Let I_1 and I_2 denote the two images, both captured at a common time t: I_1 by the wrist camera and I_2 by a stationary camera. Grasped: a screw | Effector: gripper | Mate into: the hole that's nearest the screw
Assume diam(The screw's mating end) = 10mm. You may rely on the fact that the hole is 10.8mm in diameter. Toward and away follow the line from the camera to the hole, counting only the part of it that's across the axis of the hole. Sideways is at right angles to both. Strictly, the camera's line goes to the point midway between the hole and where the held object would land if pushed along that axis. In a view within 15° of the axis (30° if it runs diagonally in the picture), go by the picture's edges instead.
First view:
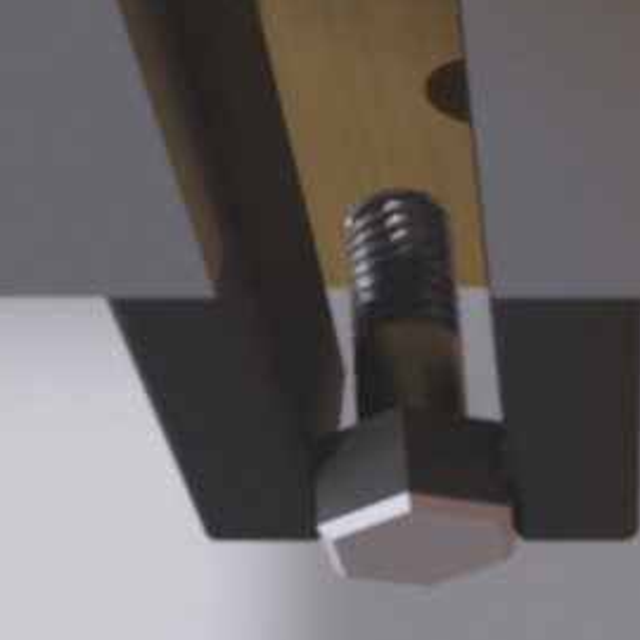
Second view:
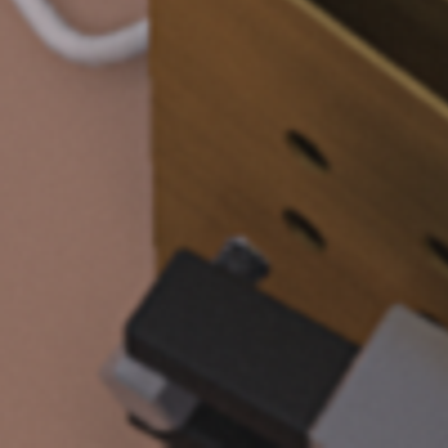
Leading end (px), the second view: [251, 253]
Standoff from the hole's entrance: 12.5 mm
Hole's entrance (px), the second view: [304, 230]
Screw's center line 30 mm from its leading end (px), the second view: [147, 386]
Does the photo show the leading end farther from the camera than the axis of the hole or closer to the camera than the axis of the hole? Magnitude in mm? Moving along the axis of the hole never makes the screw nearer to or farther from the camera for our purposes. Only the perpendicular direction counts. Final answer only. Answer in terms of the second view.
Closer, 6.3 mm
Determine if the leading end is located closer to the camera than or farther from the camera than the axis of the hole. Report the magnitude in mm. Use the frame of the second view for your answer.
Closer, 6.3 mm
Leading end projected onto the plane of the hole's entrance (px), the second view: [296, 205]
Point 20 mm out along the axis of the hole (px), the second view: [231, 307]
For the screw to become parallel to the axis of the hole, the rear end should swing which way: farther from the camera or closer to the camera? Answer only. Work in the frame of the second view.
Closer
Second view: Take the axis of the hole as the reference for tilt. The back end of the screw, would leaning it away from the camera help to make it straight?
No
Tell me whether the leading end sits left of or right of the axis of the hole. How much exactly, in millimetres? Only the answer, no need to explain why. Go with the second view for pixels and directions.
Left, 4.1 mm
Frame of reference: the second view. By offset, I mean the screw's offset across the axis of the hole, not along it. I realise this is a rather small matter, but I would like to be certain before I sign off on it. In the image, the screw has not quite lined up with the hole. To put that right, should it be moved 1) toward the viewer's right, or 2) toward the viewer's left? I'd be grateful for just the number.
1
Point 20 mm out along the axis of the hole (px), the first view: [474, 278]
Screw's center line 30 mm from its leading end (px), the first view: [418, 510]
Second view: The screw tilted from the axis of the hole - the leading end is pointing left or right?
Left
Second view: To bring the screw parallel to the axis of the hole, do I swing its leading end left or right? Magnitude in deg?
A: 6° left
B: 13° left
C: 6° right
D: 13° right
C
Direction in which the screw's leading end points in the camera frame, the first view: [-0.11, -0.89, 0.44]
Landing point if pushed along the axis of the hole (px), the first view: [406, 104]
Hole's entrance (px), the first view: [481, 92]
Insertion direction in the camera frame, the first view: [0.00, -0.92, 0.39]
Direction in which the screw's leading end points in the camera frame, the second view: [0.57, -0.67, 0.47]
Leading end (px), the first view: [399, 217]
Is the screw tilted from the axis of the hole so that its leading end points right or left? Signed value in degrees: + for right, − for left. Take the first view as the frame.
-6
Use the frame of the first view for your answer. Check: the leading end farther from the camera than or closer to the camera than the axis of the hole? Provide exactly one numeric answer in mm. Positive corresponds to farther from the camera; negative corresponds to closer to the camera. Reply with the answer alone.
2.8
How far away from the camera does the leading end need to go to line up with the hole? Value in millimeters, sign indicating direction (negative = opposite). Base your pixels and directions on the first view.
-2.8
